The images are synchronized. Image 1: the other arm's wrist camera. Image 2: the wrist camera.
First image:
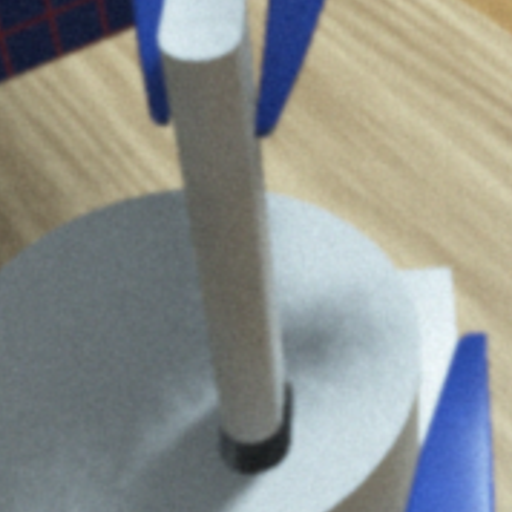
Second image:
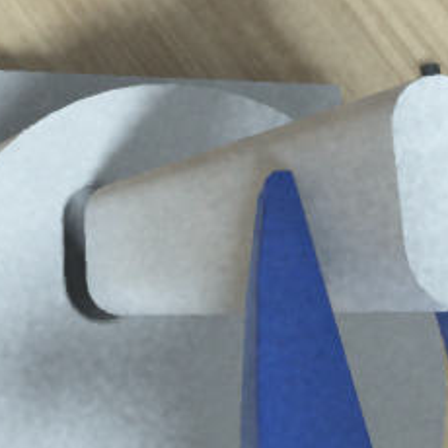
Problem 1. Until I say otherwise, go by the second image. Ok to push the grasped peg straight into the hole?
Yes. It's lined up and straight, so guide it straight in.

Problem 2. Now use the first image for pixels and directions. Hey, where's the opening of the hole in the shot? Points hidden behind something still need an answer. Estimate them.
(257, 420)

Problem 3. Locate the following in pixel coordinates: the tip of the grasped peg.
(253, 395)

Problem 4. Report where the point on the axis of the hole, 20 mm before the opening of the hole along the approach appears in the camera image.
(249, 366)

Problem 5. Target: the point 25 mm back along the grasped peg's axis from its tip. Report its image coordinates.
(244, 323)

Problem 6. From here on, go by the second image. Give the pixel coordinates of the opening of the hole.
(101, 251)

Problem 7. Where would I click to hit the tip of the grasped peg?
(117, 248)

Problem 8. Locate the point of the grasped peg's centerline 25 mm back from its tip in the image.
(167, 240)

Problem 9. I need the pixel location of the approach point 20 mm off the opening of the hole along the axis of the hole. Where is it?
(137, 244)

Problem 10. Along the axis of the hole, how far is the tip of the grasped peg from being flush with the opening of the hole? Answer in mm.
9.6 mm

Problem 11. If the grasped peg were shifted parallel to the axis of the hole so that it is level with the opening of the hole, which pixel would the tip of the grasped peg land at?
(101, 251)

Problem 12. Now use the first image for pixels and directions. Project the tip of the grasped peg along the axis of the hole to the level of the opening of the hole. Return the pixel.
(257, 420)

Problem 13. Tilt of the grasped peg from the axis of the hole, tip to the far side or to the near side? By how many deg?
0°
